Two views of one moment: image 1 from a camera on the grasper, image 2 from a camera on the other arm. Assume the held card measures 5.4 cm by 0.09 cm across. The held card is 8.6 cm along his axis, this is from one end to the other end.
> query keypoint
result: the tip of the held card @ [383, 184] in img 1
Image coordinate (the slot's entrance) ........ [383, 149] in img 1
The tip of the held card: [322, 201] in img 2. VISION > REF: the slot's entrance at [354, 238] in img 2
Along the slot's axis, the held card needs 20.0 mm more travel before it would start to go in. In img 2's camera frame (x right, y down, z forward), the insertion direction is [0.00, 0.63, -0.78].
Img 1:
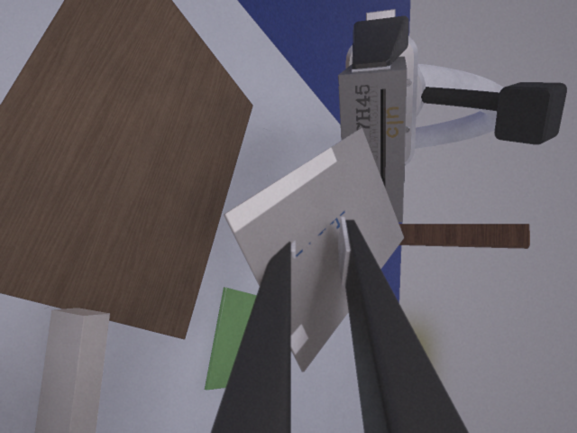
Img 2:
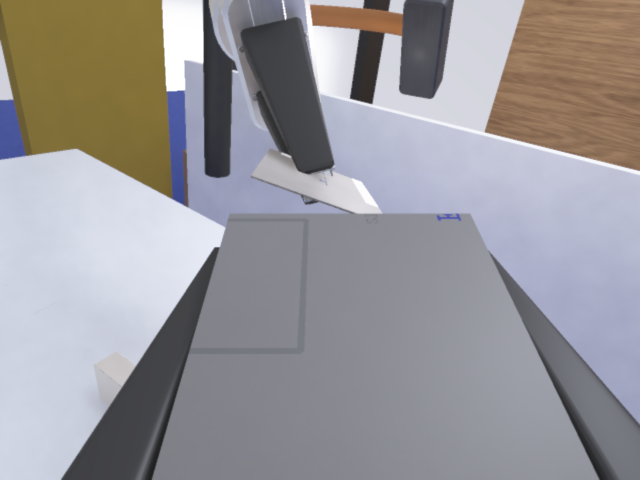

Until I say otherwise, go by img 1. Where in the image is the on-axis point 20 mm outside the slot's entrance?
[381, 162]

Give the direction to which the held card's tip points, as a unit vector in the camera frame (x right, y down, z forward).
[0.57, -0.44, 0.70]

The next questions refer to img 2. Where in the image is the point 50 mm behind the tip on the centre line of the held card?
[318, 177]

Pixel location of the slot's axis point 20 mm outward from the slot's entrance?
[351, 203]

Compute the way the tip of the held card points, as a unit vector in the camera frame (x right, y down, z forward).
[0.03, 0.32, -0.95]

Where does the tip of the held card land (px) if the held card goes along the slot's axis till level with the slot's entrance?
[322, 236]

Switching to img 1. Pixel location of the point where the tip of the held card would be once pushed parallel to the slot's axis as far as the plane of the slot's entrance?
[384, 169]

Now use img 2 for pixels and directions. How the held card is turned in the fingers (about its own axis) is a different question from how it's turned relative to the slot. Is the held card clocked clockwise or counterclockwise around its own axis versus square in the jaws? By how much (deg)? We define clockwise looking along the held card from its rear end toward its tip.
counterclockwise, 29.1 degrees

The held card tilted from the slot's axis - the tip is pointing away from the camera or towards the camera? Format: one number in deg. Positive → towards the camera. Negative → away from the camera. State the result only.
20.1

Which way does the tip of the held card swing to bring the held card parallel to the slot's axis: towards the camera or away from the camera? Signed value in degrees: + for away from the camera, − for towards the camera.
20.1

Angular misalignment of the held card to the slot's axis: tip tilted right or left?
right

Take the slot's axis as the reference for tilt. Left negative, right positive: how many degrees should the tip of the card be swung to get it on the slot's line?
-3.4°

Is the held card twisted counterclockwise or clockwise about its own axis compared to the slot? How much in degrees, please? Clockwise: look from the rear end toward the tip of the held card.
counterclockwise, 20.9 degrees

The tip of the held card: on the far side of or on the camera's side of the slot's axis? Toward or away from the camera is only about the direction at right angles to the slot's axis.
camera's side
